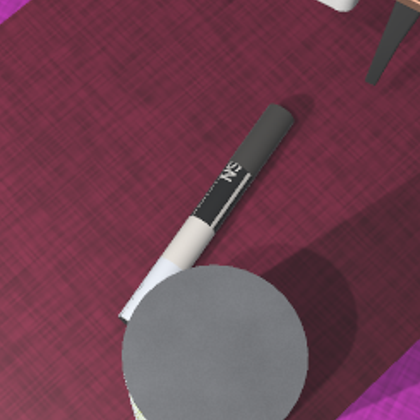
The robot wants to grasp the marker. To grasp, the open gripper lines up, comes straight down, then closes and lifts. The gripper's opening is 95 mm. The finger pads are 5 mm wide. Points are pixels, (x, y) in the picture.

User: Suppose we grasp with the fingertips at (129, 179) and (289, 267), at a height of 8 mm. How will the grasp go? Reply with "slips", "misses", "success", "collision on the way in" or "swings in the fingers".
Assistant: success
